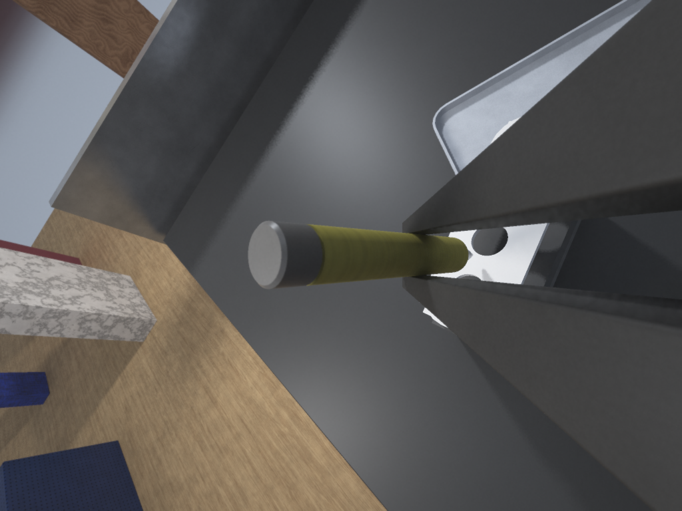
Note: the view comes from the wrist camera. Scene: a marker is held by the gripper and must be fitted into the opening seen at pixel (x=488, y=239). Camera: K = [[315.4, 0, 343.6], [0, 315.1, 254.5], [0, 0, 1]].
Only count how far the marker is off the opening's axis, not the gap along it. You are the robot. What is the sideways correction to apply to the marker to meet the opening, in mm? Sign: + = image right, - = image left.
+9 mm
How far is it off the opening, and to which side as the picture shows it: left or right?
9 mm to the left
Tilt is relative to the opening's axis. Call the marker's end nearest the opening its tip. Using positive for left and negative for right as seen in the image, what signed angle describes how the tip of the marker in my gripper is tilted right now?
-6°
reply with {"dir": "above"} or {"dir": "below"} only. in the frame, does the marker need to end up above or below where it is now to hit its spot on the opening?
{"dir": "above"}
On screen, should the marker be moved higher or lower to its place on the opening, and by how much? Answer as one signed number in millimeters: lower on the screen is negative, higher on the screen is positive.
+10 mm
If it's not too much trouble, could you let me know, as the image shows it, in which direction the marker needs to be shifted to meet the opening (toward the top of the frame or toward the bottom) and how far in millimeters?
Toward the top of the frame, 10 mm
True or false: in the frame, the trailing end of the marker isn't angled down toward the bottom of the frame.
False
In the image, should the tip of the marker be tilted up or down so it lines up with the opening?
down
